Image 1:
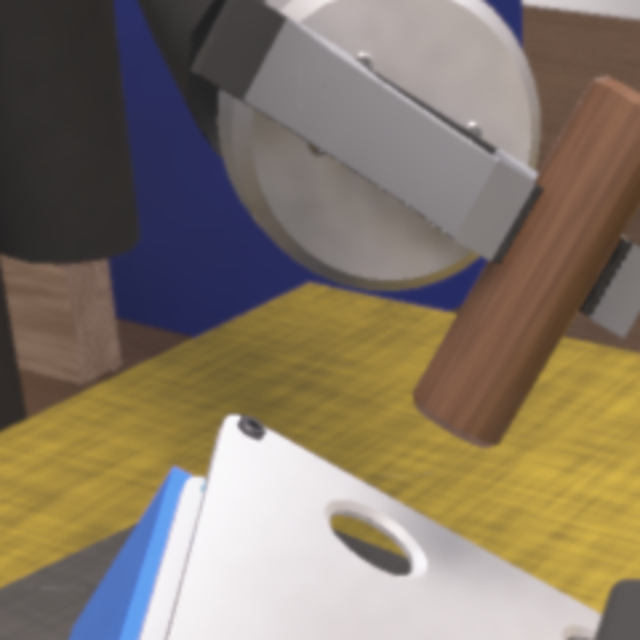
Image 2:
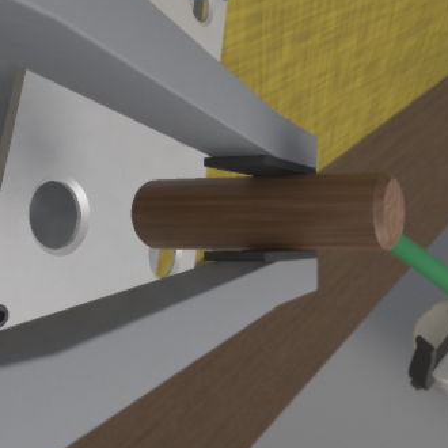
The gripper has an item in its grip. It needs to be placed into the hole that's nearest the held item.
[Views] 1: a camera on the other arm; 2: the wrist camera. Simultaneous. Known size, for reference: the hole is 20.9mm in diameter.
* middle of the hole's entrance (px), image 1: (376, 538)
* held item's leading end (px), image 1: (451, 427)
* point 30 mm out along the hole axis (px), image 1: (452, 428)
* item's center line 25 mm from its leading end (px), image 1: (512, 321)
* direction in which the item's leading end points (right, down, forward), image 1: [-0.52, 0.84, 0.18]
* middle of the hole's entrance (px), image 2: (61, 215)
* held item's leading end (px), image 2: (153, 214)
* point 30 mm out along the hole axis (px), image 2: (158, 216)
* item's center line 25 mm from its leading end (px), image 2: (227, 213)
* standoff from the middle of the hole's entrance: 29.4 mm
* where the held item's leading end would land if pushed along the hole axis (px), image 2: (56, 213)
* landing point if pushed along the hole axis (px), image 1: (376, 534)
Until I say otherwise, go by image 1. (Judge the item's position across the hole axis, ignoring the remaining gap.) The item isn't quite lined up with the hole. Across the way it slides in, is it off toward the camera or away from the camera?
away
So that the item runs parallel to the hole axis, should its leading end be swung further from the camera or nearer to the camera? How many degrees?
12° further
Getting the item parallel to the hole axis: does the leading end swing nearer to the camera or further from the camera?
further
